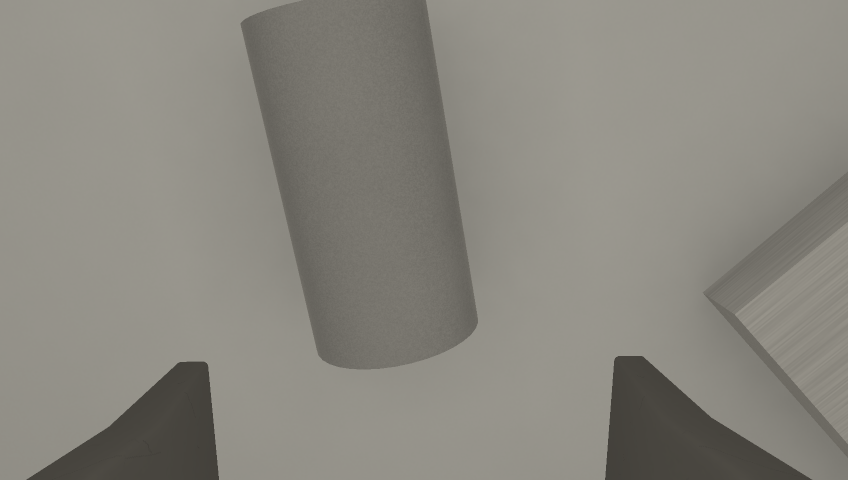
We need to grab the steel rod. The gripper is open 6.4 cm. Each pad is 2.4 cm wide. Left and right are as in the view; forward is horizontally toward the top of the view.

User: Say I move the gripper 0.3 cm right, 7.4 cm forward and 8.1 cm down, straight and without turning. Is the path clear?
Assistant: No

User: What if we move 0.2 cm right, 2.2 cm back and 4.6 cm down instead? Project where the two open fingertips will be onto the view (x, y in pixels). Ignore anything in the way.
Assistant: (290, 406) and (551, 403)

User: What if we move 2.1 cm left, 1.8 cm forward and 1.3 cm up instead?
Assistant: (13, 363) and (496, 356)

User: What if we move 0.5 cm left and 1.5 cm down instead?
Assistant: (215, 385) and (558, 381)

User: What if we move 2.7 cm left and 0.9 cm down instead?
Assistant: (76, 404) and (443, 398)

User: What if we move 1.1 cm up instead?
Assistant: (190, 470) and (632, 462)

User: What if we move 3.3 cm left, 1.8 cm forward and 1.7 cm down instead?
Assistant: (50, 290) and (405, 286)
